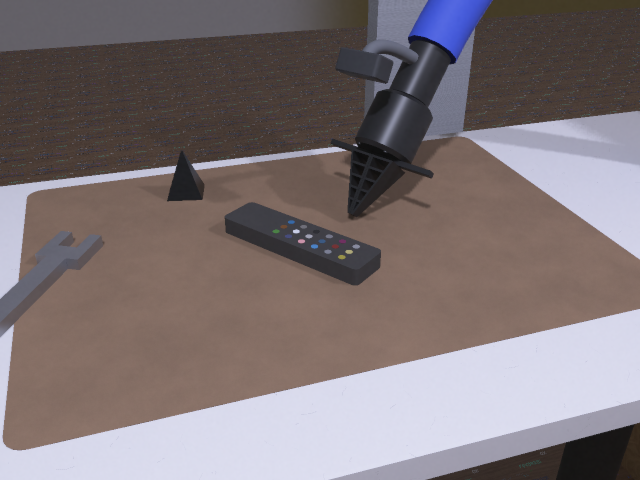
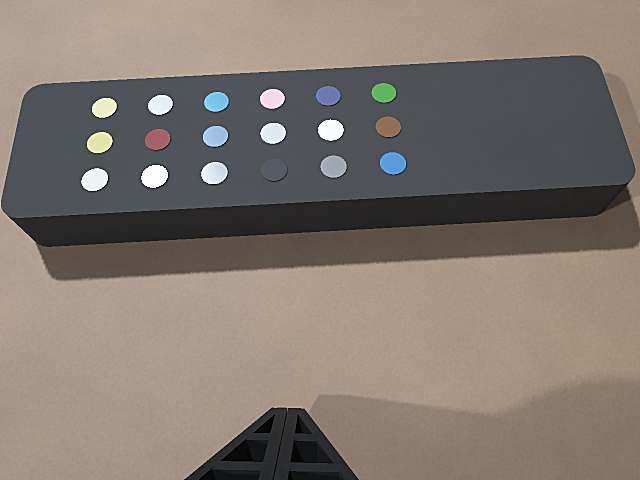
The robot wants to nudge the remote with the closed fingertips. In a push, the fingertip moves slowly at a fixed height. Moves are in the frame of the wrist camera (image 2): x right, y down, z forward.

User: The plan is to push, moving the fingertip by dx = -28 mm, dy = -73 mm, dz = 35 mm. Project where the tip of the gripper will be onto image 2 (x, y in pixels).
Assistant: [199, 140]

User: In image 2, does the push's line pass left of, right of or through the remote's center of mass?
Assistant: Left of it

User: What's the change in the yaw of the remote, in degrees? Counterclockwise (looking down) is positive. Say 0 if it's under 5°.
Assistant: -20

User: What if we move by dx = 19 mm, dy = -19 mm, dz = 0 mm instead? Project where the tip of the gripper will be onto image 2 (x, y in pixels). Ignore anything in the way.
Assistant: [367, 344]

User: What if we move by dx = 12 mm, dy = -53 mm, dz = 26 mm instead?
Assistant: [337, 207]

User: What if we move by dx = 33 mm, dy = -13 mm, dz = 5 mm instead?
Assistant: [424, 367]
